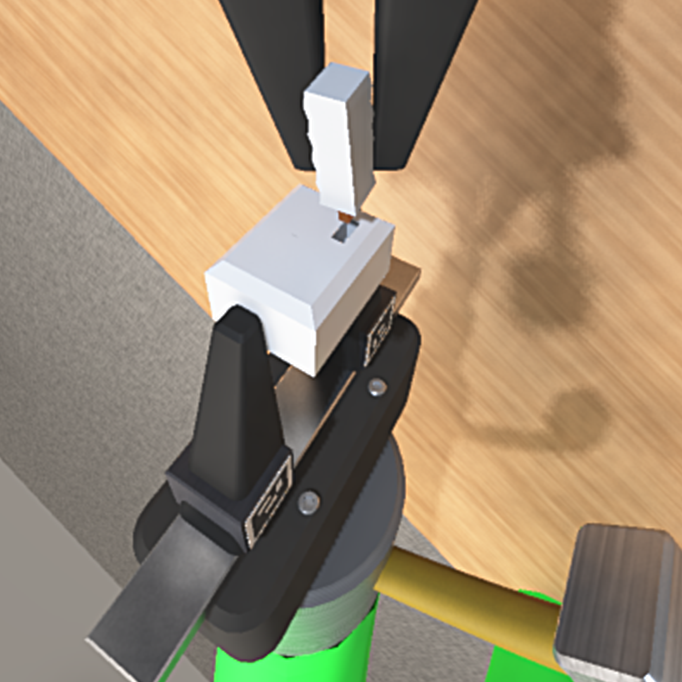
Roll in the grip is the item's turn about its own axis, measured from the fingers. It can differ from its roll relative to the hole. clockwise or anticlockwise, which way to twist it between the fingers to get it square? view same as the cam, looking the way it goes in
anticlockwise
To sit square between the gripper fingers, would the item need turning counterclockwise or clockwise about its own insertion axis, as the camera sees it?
Counterclockwise
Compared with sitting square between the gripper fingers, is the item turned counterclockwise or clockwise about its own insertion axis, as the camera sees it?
Clockwise
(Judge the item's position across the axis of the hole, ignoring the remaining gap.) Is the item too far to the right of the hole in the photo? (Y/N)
Y
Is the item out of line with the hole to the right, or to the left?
right
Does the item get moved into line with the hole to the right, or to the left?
left
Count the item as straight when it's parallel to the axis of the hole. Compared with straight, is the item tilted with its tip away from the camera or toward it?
It's tilted with its tip away from the camera.
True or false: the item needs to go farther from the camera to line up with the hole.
False
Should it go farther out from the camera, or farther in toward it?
Farther in toward the camera, 1 mm.
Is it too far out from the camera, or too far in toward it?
Too far out from the camera, 1 mm.
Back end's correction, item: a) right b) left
a
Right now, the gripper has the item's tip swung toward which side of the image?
Right
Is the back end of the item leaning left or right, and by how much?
Left, 6°
